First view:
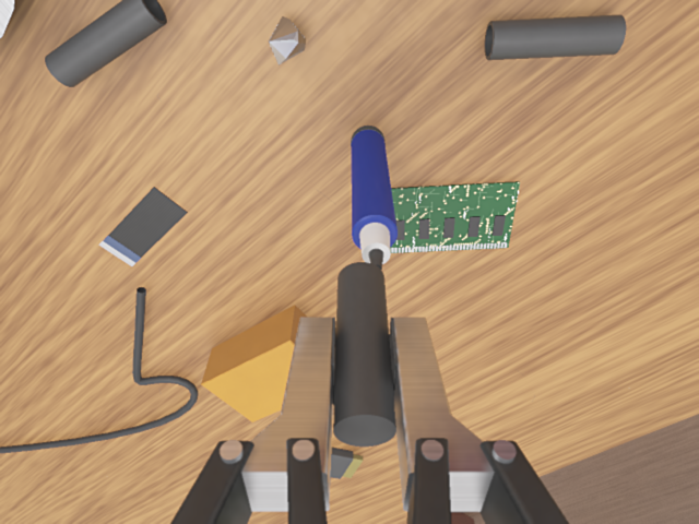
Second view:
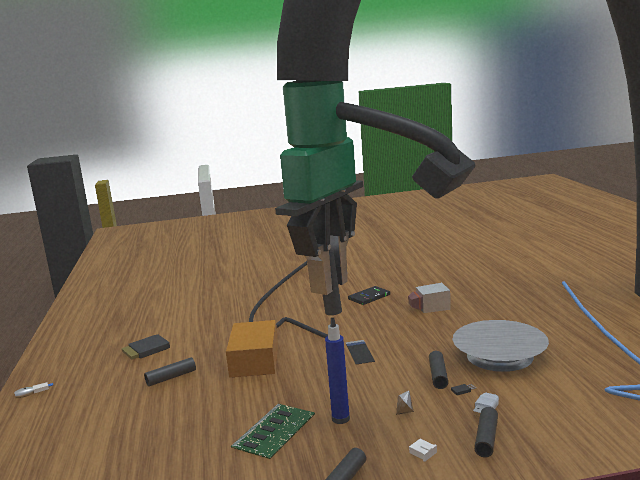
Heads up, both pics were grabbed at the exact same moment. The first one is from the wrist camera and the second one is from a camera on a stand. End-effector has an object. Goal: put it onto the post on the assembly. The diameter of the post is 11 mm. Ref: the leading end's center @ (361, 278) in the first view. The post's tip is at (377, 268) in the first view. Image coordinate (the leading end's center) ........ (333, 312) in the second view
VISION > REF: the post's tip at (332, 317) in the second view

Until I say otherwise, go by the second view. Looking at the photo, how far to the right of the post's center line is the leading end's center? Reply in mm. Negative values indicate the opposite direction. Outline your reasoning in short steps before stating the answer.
Leading end at (333, 312), post at (332, 317)
Gap along the axis ≈ 3.1 mm
Pushed straight on, it lands at (334, 315)
Its miss has a component of 1.7 px to the right
Scale that way ≈ 1.1 px/mm
Offset = 1.7 / 1.1 = 1.5 mm
Final answer: 1.5

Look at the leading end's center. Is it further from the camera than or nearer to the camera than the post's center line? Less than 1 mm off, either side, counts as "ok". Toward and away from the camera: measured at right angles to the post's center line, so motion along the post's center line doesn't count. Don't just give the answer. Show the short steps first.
The second view: leading end at (333, 312), post at (332, 317)
The first view: leading end at (361, 278), post at (377, 268)
Let g be the gap along the axis, d the offset away from the second view's camera, and s the offset to the right in the second view
s ≈ 1.5 mm
In the second view it looks 5.0 mm out along the axis: 0.92 g + 0.4 d = 5.0
In the first view it looks -5.6 mm across the axis (right is positive): -0.88 d - 0.48 s = -5.6
Solving: g = 3.0 mm, d = 5.5 mm
Final answer: Further

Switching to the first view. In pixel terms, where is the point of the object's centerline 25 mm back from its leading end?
(362, 338)

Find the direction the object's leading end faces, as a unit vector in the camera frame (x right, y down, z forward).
[0.00, -0.67, 0.74]

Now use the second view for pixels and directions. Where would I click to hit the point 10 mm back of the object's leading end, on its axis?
(332, 302)

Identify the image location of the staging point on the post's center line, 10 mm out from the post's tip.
(331, 307)

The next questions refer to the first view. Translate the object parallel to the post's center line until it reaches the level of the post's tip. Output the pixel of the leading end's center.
(360, 273)

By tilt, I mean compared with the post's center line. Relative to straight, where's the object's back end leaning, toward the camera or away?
It's leaning away from the camera.

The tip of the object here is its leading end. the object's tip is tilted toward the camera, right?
yes
